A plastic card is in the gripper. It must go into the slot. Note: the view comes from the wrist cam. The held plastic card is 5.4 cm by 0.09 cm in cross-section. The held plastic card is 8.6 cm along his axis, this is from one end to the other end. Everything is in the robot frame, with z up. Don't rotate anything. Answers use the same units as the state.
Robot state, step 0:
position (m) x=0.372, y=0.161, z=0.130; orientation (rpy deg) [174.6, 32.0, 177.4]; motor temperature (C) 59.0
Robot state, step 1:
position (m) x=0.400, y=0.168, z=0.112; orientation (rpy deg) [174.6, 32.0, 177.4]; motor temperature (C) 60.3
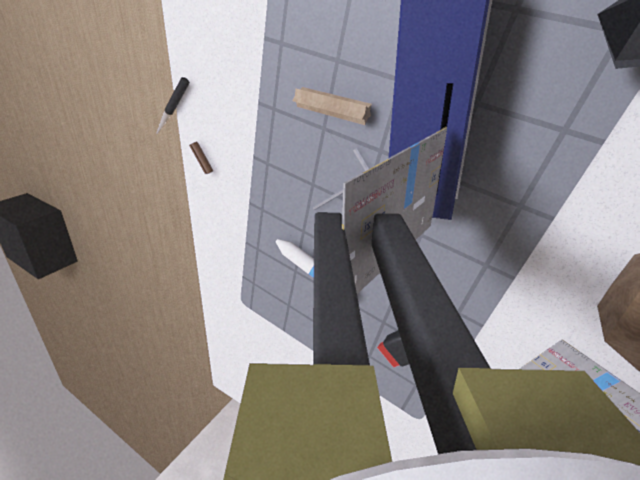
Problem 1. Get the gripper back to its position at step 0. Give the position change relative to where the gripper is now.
x=-0.028, y=-0.007, z=0.018
